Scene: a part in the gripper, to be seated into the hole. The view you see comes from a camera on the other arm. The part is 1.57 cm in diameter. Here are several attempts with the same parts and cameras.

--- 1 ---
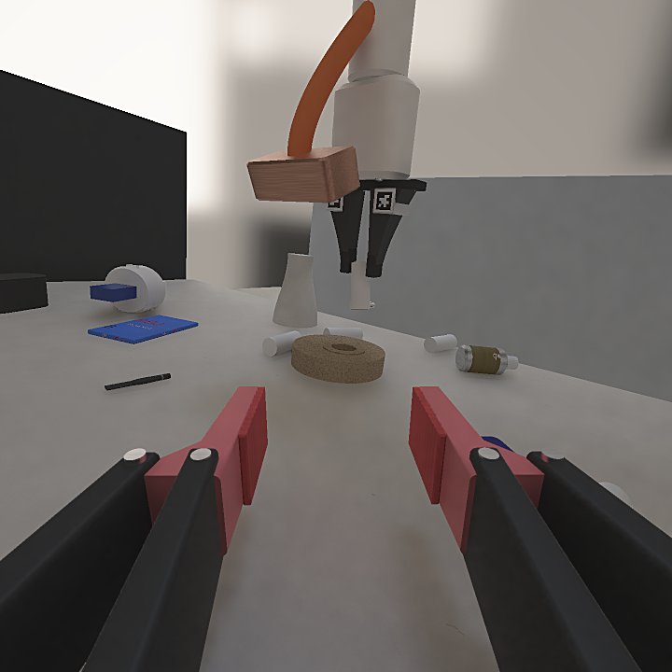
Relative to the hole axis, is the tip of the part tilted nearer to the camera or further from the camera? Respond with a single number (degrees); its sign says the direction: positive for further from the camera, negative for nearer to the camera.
-14
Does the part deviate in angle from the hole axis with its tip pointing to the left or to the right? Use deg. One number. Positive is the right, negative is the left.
6
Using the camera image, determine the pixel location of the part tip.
(360, 309)
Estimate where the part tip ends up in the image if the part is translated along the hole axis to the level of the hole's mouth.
(355, 344)

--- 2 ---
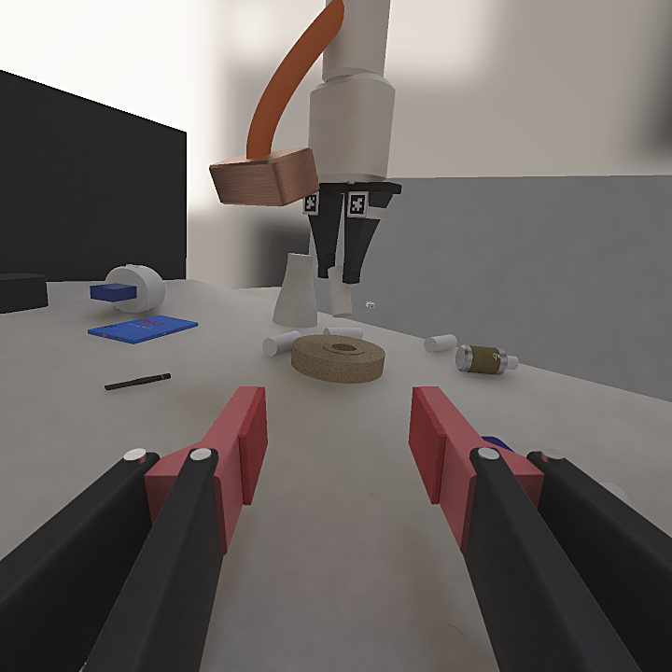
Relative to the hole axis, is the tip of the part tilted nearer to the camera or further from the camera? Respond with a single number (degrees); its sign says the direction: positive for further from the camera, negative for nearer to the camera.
-23
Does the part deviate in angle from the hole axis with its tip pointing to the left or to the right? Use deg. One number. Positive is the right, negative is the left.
13
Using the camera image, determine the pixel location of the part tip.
(342, 315)
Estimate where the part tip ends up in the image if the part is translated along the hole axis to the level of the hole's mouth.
(338, 347)

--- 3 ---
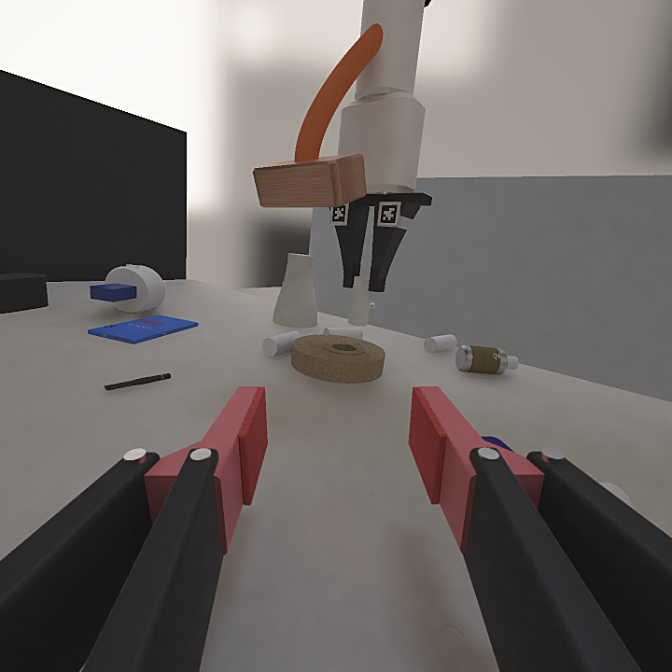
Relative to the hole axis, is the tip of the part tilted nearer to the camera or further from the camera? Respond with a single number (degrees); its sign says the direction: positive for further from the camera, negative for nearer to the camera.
2
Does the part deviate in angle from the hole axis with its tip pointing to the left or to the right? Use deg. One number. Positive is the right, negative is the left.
-1
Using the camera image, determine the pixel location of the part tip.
(357, 323)
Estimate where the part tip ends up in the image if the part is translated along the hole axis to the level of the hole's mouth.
(354, 344)

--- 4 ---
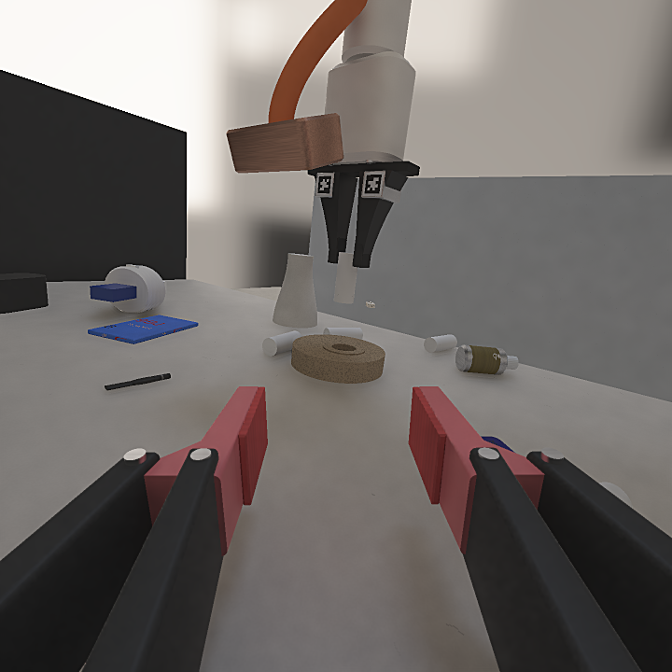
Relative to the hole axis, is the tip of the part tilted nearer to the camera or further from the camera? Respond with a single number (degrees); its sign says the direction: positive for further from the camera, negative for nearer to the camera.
0
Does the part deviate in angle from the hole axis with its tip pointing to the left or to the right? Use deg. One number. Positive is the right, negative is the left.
0
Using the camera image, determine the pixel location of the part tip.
(343, 301)
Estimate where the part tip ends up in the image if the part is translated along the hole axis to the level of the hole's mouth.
(338, 345)
